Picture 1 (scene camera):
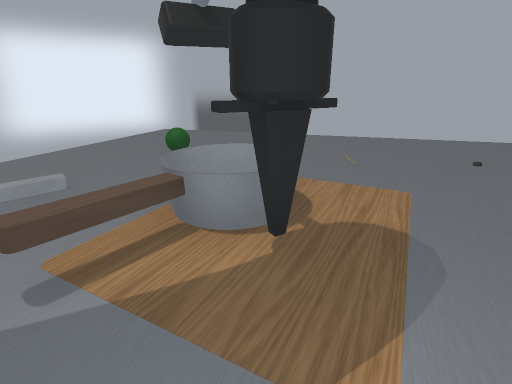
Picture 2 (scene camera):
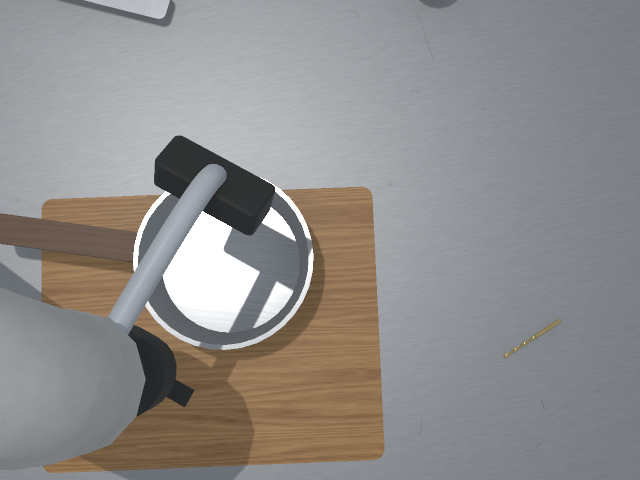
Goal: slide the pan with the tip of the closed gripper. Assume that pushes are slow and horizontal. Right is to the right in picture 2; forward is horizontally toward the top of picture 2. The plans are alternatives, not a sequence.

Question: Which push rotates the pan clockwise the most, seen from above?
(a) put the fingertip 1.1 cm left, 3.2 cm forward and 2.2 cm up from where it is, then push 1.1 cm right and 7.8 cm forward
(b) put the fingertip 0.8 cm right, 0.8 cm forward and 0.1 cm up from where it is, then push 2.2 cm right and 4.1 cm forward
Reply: (a)

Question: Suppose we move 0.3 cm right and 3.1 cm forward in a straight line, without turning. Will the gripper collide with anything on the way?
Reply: Yes.

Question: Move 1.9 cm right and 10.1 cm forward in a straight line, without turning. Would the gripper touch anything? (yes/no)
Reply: yes

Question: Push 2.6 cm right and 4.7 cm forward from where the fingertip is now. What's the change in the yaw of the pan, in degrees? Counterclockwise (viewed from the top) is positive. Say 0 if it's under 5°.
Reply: 0

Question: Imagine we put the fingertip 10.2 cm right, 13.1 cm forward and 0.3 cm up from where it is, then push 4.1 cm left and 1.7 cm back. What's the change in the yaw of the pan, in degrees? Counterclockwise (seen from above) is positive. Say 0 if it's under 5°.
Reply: 14

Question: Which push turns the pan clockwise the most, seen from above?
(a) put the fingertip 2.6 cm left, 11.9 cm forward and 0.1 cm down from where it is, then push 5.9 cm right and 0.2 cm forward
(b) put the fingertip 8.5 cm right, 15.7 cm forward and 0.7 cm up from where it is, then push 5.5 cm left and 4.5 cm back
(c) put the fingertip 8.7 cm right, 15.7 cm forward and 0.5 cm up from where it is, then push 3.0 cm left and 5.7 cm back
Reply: (a)

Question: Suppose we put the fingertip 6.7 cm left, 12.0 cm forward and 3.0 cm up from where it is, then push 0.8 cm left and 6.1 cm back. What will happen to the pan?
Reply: It slides, and turns counterclockwise by about 20° (seen from above).

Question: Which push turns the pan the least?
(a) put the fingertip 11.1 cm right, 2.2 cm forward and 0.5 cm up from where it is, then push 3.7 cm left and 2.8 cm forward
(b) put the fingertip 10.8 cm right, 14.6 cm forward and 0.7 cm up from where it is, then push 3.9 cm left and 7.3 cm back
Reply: (a)

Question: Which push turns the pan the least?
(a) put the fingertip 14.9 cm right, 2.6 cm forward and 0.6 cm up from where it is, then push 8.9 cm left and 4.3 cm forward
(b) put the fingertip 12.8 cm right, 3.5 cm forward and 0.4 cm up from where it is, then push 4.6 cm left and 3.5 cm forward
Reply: (a)
